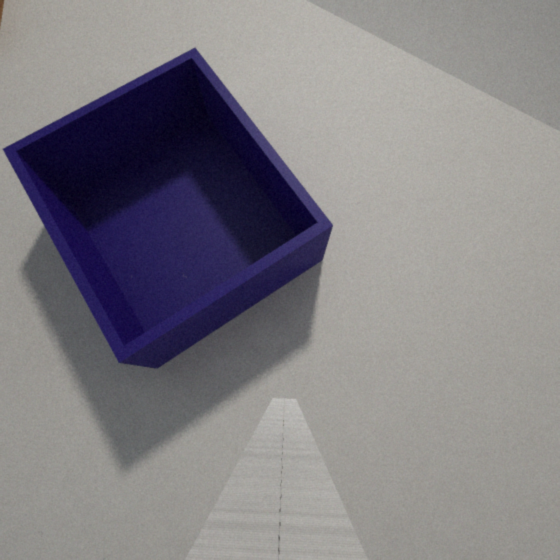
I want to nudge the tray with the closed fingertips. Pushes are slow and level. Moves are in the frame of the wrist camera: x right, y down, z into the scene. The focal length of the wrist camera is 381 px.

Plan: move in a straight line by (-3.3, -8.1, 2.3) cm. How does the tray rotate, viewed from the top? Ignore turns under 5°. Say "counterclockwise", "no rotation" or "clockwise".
counterclockwise

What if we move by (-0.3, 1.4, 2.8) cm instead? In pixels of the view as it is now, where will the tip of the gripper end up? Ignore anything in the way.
(275, 423)

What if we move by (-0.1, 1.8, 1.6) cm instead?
(281, 445)

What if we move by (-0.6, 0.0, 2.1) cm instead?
(268, 393)

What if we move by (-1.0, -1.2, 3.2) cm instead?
(258, 357)

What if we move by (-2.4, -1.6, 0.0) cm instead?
(210, 364)

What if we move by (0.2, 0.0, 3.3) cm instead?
(288, 385)
